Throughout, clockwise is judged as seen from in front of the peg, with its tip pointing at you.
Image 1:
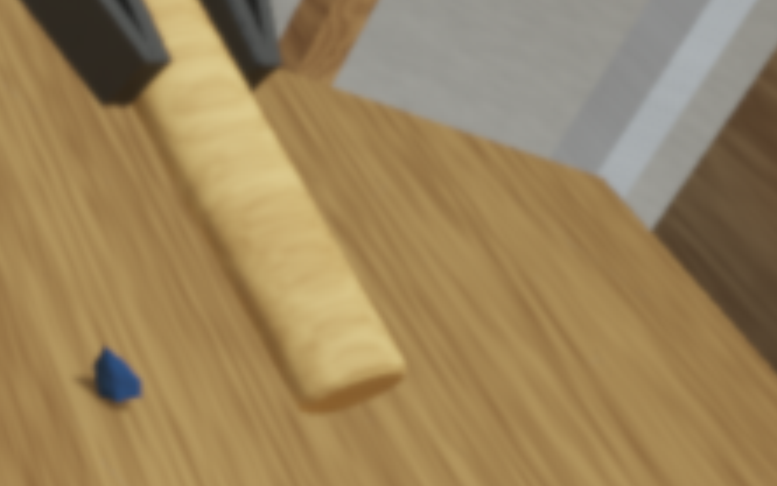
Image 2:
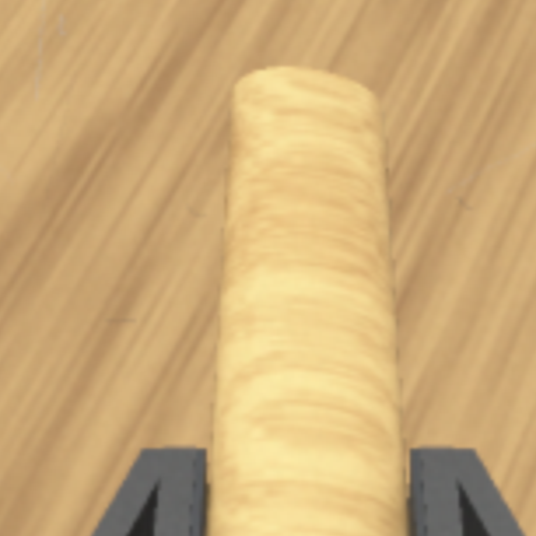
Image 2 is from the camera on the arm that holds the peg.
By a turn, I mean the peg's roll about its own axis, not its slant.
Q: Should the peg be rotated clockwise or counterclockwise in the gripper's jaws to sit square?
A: Clockwise
